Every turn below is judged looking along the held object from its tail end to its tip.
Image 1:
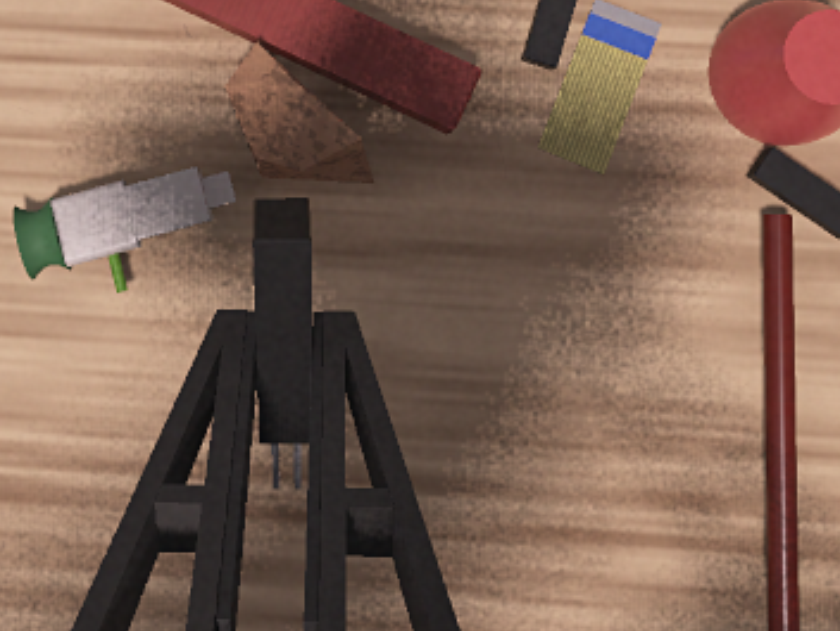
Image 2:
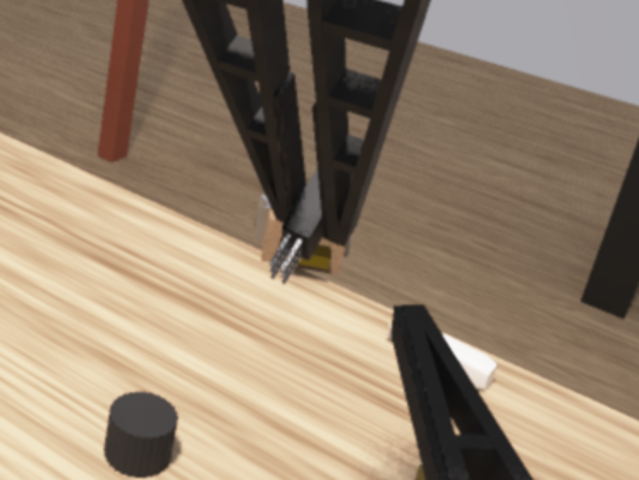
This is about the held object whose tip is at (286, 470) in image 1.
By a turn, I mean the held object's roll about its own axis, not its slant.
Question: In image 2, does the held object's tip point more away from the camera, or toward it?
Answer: Toward
